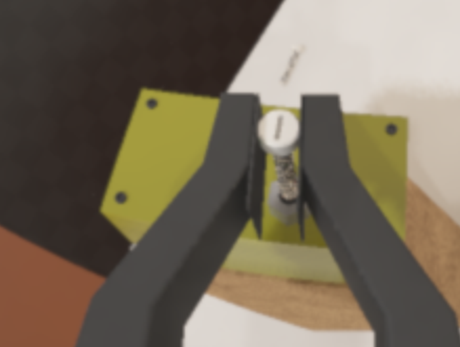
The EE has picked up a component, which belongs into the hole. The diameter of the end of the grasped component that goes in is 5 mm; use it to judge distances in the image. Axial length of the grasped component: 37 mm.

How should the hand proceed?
It's lined up and straight, so push it straight in.
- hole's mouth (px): (289, 195)
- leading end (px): (289, 191)
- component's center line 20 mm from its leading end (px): (284, 160)
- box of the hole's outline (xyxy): [278, 185, 299, 204]
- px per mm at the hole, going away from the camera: 3.2
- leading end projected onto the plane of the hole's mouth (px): (289, 194)
